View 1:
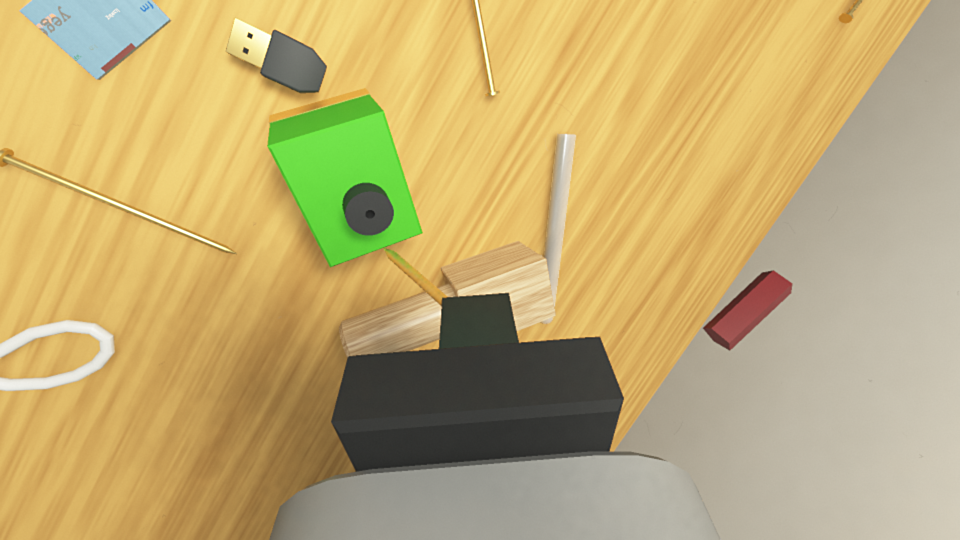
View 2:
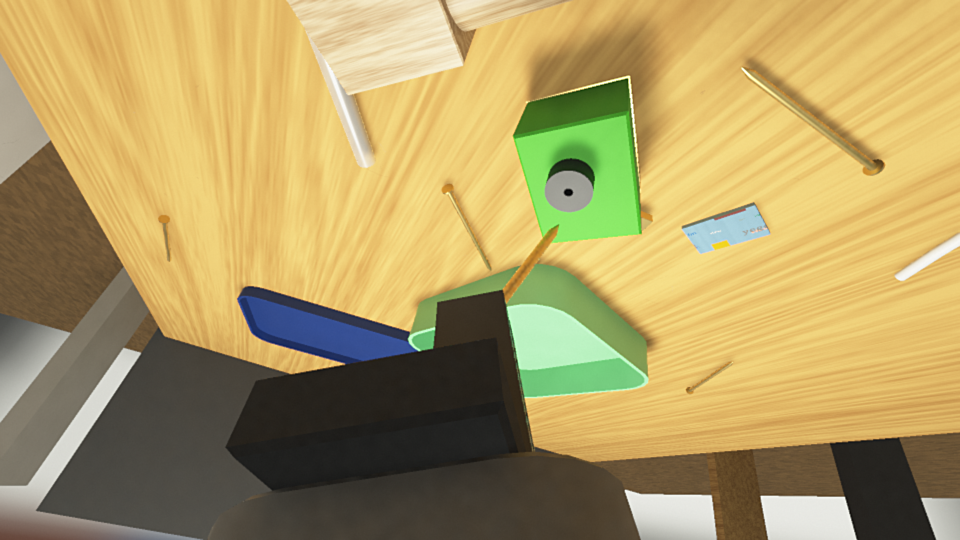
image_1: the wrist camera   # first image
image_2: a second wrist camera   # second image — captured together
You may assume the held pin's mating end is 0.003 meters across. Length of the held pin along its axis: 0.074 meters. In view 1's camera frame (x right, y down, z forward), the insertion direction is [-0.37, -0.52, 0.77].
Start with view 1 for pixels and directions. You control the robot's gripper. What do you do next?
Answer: Swing the held pin's tail end 16° to the left and 5° nearer to the camera, pivoting on its tip. Shift the held pin 2 mm nearer to the camera. Then slide it straight in.
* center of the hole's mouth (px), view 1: [370, 214]
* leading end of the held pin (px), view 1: [384, 248]
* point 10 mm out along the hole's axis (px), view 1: [375, 226]
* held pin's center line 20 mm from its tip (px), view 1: [419, 278]
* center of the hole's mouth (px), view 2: [568, 192]
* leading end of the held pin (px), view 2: [558, 224]
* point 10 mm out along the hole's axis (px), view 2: [565, 208]
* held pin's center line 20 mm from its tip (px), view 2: [528, 264]
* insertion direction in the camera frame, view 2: [0.25, -0.67, 0.69]
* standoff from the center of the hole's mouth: 22 mm
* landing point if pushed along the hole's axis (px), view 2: [566, 187]
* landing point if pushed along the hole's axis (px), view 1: [373, 219]
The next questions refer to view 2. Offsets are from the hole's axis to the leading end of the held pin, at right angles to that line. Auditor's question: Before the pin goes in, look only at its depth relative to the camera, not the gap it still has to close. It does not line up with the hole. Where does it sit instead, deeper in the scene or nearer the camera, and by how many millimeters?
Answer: Nearer the camera, 2 mm
